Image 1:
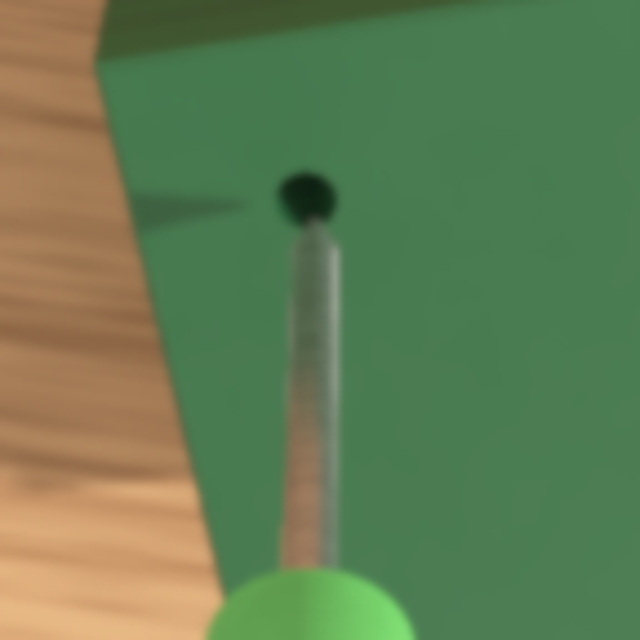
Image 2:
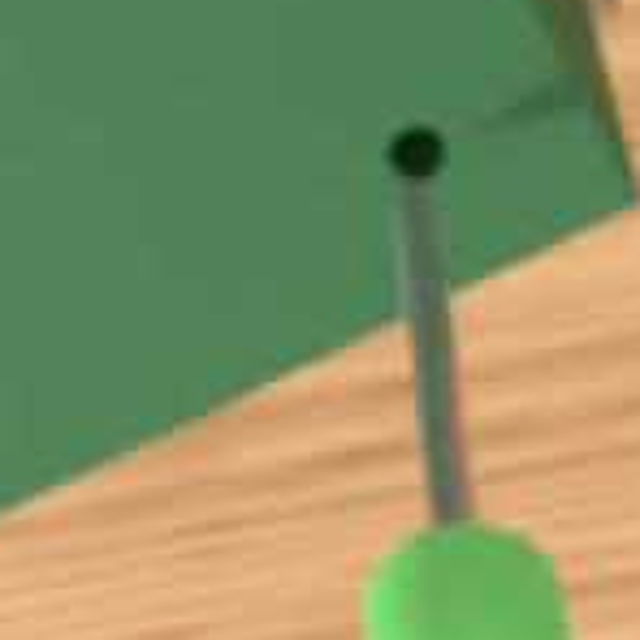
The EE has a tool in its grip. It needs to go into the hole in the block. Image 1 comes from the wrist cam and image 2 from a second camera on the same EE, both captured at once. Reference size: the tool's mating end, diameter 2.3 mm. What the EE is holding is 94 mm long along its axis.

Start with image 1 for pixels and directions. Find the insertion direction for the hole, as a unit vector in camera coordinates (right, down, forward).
[0.01, -0.60, 0.80]
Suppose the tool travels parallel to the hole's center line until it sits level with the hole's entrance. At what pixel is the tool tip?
(315, 198)
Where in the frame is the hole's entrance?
(306, 200)
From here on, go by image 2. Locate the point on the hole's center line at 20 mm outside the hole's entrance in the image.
(442, 352)
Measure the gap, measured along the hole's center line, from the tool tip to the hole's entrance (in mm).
2.3 mm
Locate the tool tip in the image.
(412, 178)
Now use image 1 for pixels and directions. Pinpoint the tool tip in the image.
(314, 219)
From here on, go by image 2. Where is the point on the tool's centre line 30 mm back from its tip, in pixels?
(451, 508)
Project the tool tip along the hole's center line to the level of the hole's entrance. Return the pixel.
(410, 158)
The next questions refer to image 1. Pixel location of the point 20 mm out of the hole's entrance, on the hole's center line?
(302, 401)
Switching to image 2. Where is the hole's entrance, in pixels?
(417, 154)
